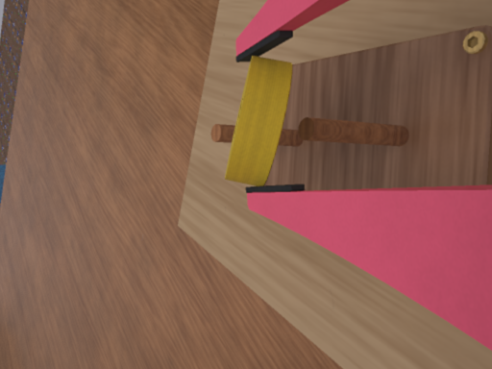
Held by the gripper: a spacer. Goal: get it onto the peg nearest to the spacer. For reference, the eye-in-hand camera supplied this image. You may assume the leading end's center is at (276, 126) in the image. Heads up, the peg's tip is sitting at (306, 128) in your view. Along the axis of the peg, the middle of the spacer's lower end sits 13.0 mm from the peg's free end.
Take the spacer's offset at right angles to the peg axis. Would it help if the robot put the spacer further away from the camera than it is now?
Yes

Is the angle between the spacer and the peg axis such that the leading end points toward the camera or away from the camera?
Toward

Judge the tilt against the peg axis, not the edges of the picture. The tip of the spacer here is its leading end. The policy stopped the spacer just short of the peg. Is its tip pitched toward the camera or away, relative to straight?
Its tip is pitched toward the camera.

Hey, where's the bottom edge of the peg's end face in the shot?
(304, 140)

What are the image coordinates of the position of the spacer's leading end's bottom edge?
(262, 187)

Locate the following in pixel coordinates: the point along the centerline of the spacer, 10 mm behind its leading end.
(244, 119)

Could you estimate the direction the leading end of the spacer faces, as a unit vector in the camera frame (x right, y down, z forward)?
[0.97, 0.21, -0.14]

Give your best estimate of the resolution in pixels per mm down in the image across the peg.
3.1

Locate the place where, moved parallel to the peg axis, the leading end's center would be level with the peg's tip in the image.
(308, 128)

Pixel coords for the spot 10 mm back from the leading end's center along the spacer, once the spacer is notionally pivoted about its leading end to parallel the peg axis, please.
(250, 124)

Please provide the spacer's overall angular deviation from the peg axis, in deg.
35°
